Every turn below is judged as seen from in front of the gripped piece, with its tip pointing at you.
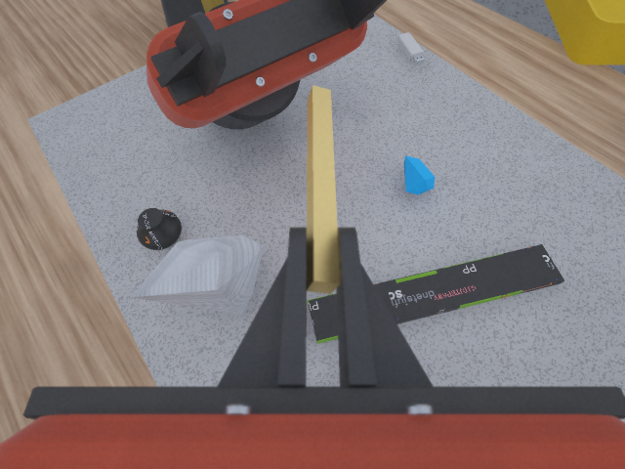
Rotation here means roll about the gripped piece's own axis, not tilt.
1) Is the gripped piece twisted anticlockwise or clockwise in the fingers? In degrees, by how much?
anticlockwise, 16.7°
